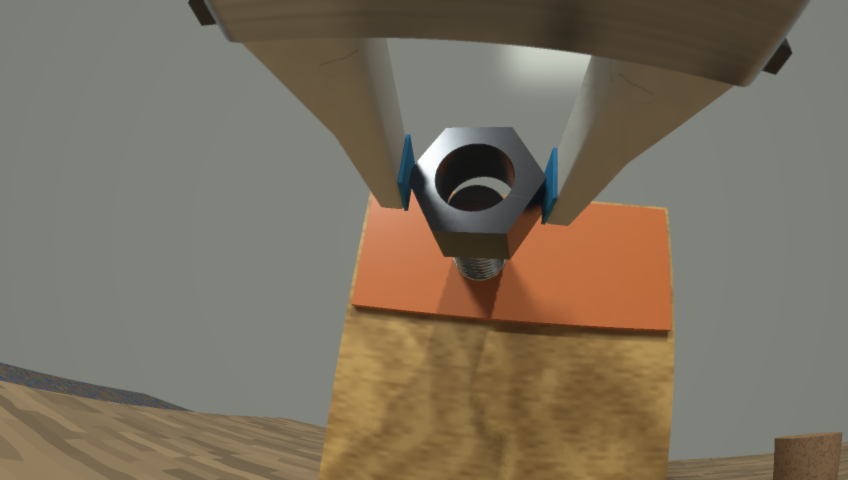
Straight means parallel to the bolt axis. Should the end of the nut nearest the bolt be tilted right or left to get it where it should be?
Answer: left
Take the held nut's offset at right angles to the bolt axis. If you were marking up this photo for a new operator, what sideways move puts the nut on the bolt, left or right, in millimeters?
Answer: Left, 1.6 mm
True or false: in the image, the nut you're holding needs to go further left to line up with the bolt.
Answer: True
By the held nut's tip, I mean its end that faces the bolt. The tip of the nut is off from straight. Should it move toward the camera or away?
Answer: away
